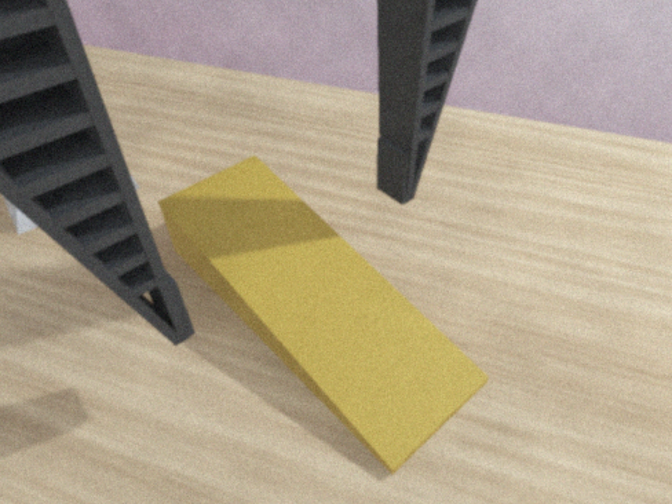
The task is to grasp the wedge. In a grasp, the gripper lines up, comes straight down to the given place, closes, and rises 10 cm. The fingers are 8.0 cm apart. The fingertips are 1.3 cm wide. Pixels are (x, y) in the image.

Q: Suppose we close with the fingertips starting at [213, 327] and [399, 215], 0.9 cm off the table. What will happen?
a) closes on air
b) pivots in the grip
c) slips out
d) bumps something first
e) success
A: e
